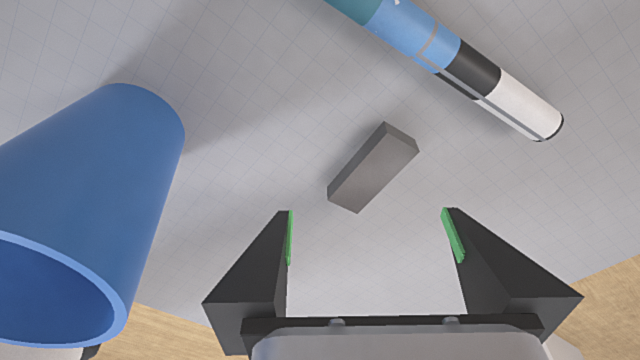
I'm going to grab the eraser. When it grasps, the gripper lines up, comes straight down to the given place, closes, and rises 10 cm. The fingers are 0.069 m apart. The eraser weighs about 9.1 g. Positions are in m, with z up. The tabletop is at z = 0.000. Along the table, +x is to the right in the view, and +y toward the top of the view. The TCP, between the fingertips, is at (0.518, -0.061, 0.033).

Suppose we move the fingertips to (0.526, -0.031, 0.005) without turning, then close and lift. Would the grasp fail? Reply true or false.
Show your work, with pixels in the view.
Open fingertips: (309, 125) and (455, 122)
Their height above the table: 0.005 m
Way in: clear.
The fingers overlap it by 0.006 m from their tips.
They meet a corner or a slope.
That's too steep for friction to hold.
Answer: true
